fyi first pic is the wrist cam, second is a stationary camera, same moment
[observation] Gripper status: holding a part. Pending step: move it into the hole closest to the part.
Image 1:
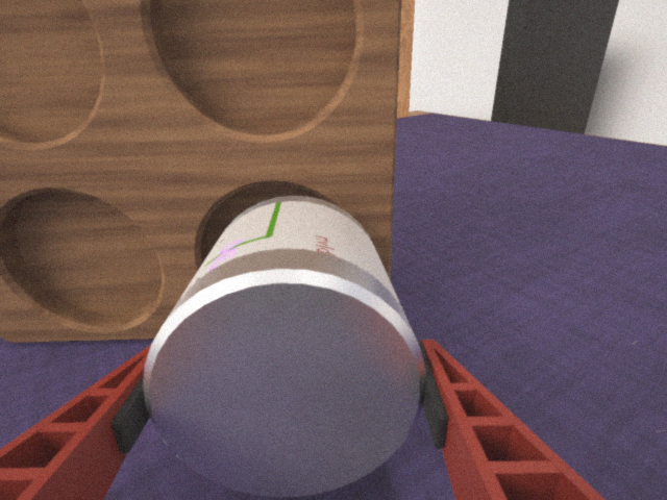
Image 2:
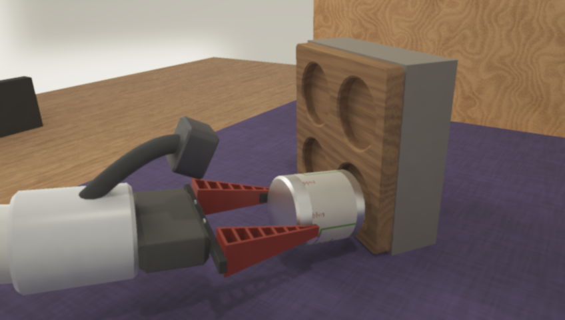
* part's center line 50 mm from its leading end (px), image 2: x=299, y=209

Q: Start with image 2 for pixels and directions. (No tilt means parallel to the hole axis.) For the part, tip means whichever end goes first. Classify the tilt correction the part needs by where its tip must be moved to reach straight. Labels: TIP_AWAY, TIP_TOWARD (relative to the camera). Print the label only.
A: TIP_TOWARD

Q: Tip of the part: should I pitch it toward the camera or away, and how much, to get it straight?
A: Toward, 6°
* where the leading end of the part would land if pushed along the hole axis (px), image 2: x=356, y=201
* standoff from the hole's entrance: 10.4 mm
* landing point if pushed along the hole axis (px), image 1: x=298, y=261

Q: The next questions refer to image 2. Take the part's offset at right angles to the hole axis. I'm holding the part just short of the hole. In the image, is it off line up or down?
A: down

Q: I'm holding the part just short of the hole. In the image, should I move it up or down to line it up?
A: up
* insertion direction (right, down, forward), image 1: [0.00, -0.46, 0.89]
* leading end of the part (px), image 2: x=346, y=203
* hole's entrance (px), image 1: x=279, y=261

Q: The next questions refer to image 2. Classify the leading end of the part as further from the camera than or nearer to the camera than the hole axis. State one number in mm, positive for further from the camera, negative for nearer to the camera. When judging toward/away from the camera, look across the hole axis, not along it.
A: -6.8
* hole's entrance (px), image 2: x=351, y=197
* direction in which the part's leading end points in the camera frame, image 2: [0.90, -0.08, 0.43]
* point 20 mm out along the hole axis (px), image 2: x=333, y=201
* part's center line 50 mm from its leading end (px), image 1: x=291, y=354
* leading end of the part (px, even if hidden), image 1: x=296, y=275

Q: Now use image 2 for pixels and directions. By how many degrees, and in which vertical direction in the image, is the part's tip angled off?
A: 4° down

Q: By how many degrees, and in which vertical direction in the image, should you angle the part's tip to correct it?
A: 4° up
